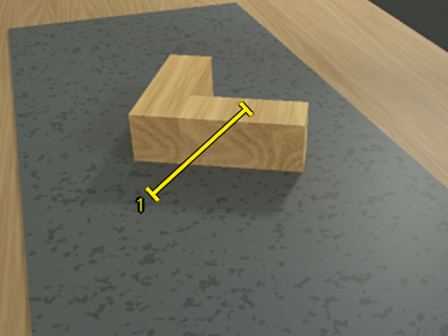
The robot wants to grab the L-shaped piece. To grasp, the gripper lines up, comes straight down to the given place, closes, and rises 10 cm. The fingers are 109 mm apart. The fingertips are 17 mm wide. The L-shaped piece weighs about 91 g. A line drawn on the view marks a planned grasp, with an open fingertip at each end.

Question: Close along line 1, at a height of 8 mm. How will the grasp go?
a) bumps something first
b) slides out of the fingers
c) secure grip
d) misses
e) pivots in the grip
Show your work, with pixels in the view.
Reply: Open fingertips: (152, 194) and (246, 108)
Way in: clear.
The fingers overlap it by 23 mm from their tips.
Width at the pads: 34 mm
Once gripped, the pads press on it about 5° from head-on.
Weight: about 91 g
Center of mass: (205, 116), 19 mm horizontally from the middle of where it's gripped
The pads can hold that.
Answer: c
